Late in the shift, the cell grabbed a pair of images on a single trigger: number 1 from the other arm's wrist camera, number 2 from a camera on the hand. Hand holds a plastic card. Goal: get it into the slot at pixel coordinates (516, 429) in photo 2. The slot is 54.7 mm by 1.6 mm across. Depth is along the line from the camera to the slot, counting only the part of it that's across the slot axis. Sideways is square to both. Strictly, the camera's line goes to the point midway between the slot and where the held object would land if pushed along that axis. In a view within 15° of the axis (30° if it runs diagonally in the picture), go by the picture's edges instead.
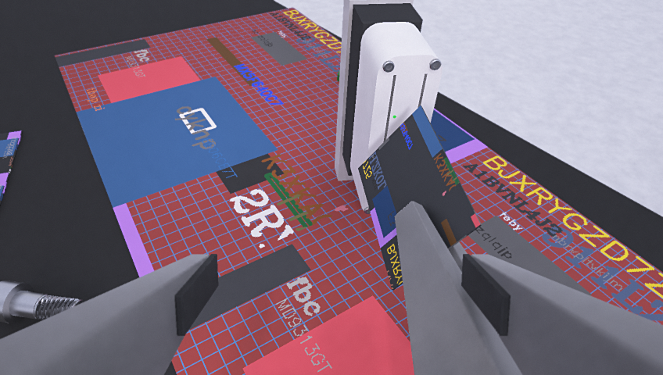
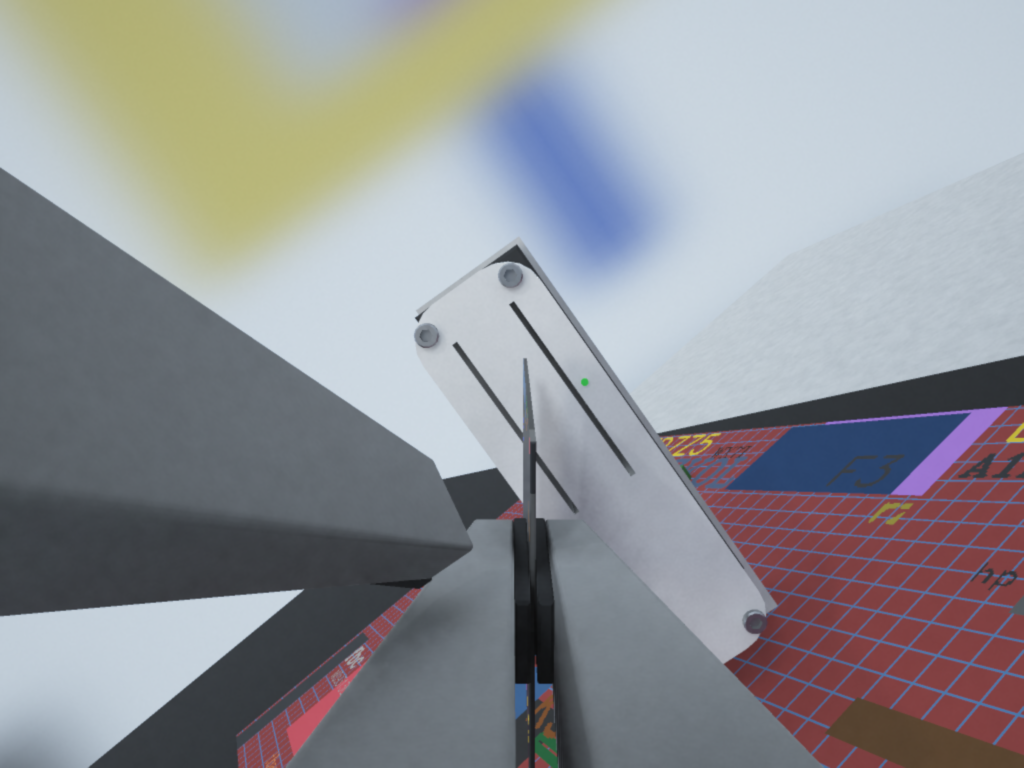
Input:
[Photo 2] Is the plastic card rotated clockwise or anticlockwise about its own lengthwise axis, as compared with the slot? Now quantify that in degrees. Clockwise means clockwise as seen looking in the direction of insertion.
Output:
35.4 degrees clockwise

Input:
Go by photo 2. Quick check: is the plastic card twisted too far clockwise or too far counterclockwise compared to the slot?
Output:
clockwise

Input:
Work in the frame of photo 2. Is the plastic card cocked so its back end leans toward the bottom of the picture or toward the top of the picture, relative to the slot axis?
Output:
Down

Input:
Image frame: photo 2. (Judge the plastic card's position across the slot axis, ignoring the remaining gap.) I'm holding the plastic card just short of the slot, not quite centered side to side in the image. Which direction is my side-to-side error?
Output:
Rightward.

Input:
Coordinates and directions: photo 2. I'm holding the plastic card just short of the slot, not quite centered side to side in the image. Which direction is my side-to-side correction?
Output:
Leftward.

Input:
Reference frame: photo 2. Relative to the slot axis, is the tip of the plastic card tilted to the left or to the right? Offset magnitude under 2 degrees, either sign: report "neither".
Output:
neither

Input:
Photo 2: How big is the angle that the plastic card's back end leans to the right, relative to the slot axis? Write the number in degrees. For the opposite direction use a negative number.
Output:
0.6

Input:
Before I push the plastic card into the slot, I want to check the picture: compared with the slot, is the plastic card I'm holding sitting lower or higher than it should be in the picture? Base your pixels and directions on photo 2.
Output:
lower

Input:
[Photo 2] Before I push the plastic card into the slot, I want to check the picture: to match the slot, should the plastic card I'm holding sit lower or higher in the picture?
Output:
higher
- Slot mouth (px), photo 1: (388, 116)
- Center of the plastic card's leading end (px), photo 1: (388, 138)
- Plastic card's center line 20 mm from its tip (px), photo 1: (396, 161)
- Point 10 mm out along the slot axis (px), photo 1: (392, 126)
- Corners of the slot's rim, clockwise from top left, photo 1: (393, 76), (396, 76), (384, 152), (381, 152)
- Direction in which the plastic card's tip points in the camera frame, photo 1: [-0.15, -0.71, 0.69]
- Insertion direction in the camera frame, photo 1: [-0.16, -0.68, 0.71]
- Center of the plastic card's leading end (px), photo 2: (524, 466)
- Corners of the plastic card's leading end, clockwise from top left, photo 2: (523, 363), (526, 363), (526, 565), (522, 565)
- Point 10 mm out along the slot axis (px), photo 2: (516, 437)
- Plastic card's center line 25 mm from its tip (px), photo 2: (526, 496)
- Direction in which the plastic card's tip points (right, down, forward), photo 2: [0.00, -0.17, 0.99]
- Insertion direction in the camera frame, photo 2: [0.01, -0.14, 0.99]
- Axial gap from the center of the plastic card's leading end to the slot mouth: 11.6 mm
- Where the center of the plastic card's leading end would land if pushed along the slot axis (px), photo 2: (524, 455)
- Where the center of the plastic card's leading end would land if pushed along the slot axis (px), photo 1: (383, 126)

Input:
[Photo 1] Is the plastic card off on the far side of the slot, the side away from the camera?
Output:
Yes

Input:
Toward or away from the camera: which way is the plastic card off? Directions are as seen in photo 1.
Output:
Away from the camera
